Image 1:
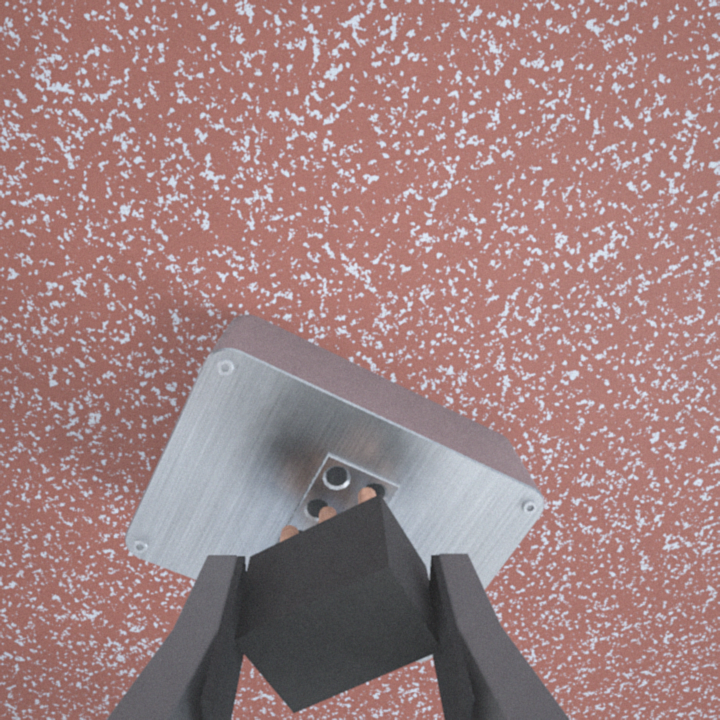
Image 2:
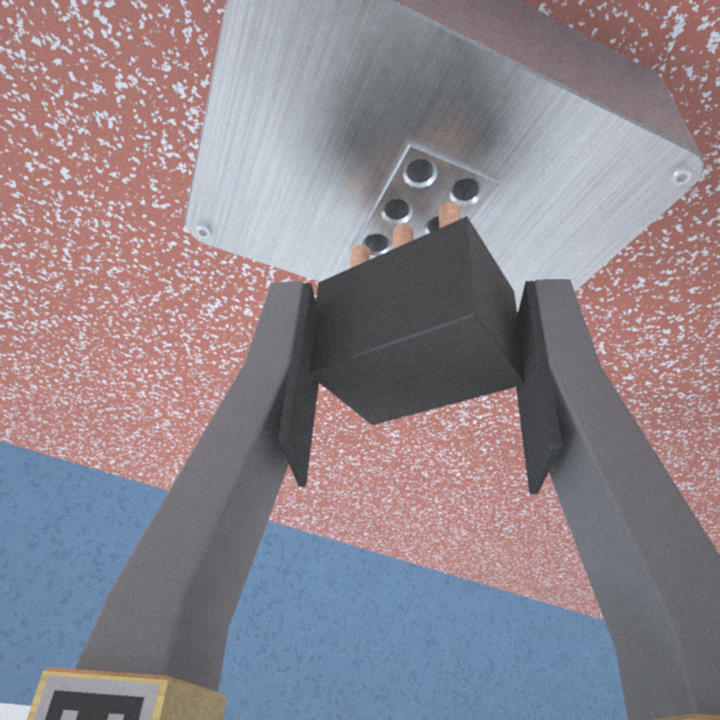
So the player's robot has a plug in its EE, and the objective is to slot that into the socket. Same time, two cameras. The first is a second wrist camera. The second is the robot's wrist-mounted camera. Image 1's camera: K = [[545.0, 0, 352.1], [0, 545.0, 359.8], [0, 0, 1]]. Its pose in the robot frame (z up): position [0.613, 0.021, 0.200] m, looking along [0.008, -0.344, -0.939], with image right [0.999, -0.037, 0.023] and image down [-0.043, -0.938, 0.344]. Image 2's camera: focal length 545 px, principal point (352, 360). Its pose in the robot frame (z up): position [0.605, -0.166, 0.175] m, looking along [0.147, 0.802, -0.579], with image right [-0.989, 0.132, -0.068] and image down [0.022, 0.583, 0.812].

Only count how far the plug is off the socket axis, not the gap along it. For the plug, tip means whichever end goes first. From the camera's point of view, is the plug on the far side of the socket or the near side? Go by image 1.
The near side
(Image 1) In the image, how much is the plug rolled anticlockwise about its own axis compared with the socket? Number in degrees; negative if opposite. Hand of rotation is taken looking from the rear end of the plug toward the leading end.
-33
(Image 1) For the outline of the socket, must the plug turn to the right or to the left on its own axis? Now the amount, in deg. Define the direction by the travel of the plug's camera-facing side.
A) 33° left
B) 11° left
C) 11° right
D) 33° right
A
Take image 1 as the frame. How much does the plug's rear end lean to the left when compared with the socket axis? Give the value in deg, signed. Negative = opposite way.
0
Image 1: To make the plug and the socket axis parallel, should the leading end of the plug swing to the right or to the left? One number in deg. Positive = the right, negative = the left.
0
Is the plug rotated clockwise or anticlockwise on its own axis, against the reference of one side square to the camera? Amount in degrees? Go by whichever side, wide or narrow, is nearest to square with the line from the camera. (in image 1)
anticlockwise, 30°
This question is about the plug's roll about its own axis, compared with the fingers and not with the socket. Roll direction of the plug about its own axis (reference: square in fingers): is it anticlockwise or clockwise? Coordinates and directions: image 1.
anticlockwise
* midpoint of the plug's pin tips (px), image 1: (338, 529)
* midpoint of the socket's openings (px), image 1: (336, 518)
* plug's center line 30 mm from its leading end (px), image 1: (338, 615)
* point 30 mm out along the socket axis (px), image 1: (335, 595)
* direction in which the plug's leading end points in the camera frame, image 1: [-0.02, -0.34, 0.94]
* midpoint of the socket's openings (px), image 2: (418, 219)
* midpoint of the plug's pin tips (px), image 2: (415, 248)
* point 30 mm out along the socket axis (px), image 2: (419, 312)
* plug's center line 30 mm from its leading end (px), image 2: (415, 347)
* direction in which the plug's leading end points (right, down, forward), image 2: [0.07, -0.81, 0.58]
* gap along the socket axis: 8.0 mm
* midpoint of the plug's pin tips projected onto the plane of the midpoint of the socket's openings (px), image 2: (415, 226)
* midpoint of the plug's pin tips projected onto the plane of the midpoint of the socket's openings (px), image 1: (338, 512)
